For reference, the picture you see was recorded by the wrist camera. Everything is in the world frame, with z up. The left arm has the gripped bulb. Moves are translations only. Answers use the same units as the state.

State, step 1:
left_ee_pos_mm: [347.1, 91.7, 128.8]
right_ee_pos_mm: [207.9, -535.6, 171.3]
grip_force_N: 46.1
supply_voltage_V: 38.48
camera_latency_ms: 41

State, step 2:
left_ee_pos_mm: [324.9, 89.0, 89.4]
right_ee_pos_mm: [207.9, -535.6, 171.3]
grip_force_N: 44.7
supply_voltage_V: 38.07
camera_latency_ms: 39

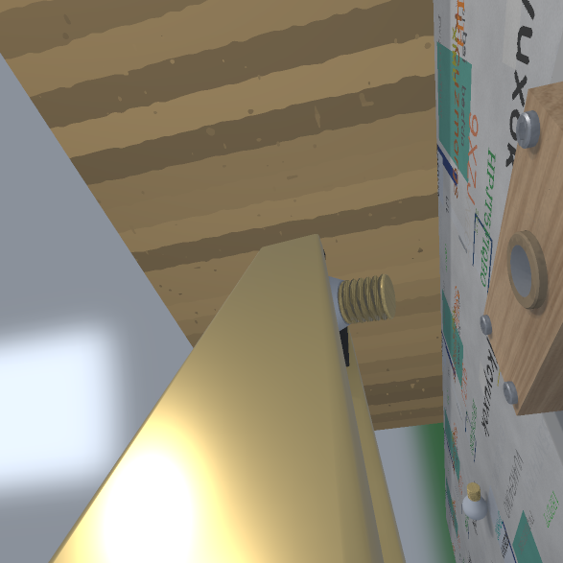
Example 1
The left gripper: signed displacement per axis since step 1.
[-22.2, -2.7, -39.4]
